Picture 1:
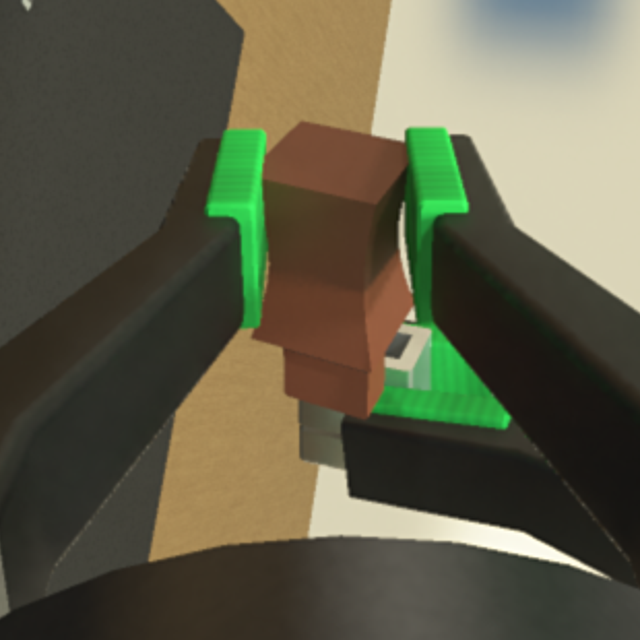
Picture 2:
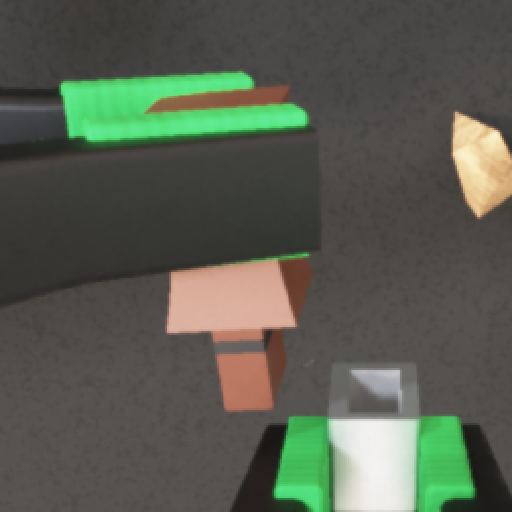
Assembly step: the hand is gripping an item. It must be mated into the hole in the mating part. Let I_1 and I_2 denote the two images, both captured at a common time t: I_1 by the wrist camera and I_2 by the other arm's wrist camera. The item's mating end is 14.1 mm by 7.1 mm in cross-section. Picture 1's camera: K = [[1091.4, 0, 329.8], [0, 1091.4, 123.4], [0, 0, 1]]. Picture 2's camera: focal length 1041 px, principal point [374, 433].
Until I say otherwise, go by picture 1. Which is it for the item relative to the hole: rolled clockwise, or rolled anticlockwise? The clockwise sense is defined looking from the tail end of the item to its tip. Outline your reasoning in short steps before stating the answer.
Across its tip, its midline runs from [295, 383] to [373, 406]
Matched to the hole, that would run from [294, 384] to [374, 404]
So it's rolled about 4° clockwise
=> Clockwise
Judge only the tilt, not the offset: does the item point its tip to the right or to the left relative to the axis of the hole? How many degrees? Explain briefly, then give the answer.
Tip at [334, 394]
30 mm back along its center line: [335, 233]
If it were straight, that would be at [331, 223]
The difference has a component of 4.1 px to the right
At about 6.81 px/mm, that's 4.1 / 6.81 = 0.6 mm
Its tail end leans asin(0.6 / 30) = 1° that way, so its tip points to the left
=> 1° left
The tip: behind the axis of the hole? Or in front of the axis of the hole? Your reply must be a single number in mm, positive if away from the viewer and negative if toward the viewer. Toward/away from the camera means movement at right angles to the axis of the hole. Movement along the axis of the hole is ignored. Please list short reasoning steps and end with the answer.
Picture 1: tip at [334, 394], hole at [364, 339]
Picture 2: tip at [257, 388], hole at [374, 390]
Let g be the gap along the axis, d the offset away from picture 1's camera, and s the offset to the right in picture 1
s ≈ -5.1 mm
In picture 1 it looks -8.6 mm out along the axis: 0.84 g + 0.54 d + 0.01 s = -8.6
In picture 2 it looks -17.8 mm across the axis (right is positive): 0.94 d + 0.33 s = -17.8
Solving: g = 0.8 mm, d = -17.1 mm
=> -17.1
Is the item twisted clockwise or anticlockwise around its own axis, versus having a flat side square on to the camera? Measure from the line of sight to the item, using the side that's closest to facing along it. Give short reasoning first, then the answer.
Across its tip, its midline runs from [295, 383] to [373, 406]
Square to the camera, that would run from [291, 394] to [376, 394]
So it's rolled about 23° clockwise
=> Clockwise
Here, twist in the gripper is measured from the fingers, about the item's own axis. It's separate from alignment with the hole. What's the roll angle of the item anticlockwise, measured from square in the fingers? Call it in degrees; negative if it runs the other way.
-24
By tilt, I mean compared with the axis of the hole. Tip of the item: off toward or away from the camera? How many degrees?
Away, 5°
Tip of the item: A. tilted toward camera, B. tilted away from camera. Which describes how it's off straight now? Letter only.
B
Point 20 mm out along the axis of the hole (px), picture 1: [364, 235]
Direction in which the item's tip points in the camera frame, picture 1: [0.00, 0.89, 0.45]
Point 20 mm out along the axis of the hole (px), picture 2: [374, 265]
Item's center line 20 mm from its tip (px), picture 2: [237, 264]
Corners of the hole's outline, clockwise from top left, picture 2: [349, 370], [399, 370], [401, 412], [346, 412]
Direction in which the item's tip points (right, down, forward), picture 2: [0.08, 0.86, 0.51]
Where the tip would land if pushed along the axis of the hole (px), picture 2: [257, 392]
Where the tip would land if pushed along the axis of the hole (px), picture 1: [334, 398]
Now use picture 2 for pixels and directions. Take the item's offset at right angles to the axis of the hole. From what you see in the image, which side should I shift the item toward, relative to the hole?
The right
